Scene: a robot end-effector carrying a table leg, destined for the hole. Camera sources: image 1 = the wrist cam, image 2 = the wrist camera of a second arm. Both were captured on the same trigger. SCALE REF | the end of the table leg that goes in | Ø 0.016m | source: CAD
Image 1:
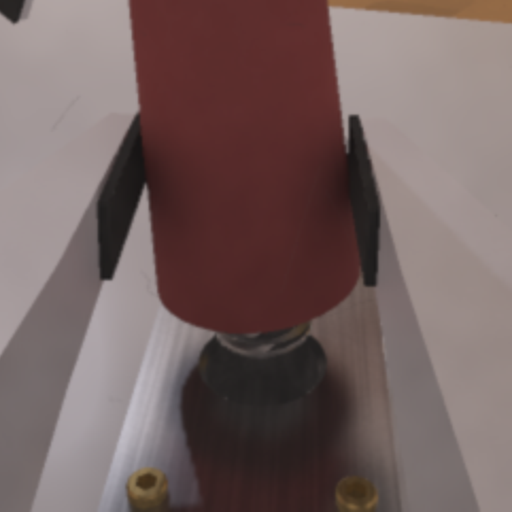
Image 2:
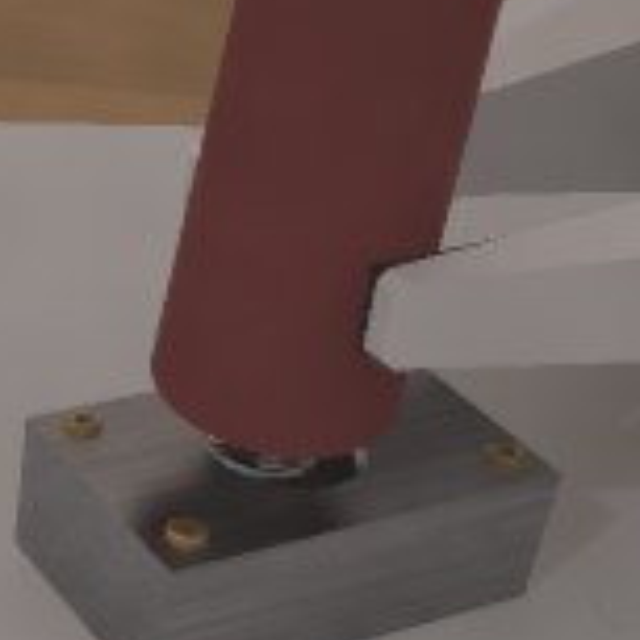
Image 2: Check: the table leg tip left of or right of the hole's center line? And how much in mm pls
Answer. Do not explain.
left, 4.4 mm
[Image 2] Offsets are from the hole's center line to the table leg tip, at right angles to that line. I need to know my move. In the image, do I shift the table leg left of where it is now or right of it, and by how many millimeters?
Right of it, 4.4 mm
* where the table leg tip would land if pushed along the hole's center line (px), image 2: [257, 454]
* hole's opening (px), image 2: [292, 446]
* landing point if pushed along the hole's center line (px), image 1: [265, 337]
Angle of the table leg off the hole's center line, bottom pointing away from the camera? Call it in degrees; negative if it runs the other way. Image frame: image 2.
5
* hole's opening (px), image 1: [262, 360]
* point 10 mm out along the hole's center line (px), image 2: [306, 381]
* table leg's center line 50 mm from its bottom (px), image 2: [345, 93]
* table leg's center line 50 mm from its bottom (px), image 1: [231, 28]
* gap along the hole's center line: 1.5 mm
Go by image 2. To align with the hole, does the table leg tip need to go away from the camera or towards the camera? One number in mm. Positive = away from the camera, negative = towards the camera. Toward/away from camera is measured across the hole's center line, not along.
3.6
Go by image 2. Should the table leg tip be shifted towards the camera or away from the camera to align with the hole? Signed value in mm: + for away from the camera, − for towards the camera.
3.6
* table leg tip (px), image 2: [259, 445]
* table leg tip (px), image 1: [264, 328]
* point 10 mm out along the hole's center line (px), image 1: [261, 303]
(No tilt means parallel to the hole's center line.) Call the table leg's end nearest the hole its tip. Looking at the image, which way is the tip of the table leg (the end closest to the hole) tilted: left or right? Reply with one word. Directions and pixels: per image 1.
right
